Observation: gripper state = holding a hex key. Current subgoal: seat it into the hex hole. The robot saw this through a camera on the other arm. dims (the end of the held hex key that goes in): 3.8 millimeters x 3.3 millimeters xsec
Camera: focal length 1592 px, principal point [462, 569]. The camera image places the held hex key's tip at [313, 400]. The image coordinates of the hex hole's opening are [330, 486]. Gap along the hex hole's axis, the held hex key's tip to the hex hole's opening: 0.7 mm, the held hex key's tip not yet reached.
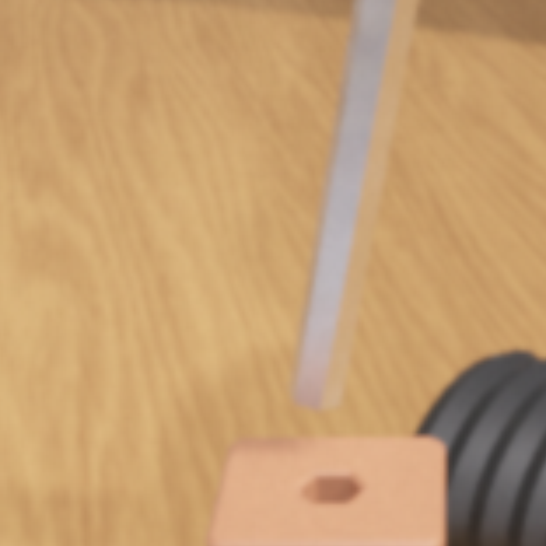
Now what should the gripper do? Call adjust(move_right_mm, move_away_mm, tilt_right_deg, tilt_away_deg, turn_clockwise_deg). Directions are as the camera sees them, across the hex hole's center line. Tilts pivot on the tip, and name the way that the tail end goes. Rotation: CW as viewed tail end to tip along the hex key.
adjust(0.8, -10.7, -12, 2, -14)
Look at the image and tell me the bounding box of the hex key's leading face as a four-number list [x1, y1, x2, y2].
[288, 387, 339, 413]
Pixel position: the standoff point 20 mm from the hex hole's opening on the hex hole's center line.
[314, 181]
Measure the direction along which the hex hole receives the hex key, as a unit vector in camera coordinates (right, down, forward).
[0.00, 0.84, 0.55]
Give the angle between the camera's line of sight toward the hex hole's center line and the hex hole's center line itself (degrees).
60 degrees
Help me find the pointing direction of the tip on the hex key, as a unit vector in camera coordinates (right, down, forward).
[-0.21, 0.81, 0.54]
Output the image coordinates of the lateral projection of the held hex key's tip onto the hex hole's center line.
[329, 476]
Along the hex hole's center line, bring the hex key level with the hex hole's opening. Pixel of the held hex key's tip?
[314, 409]
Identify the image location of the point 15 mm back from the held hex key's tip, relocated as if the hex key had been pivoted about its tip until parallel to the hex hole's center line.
[301, 189]
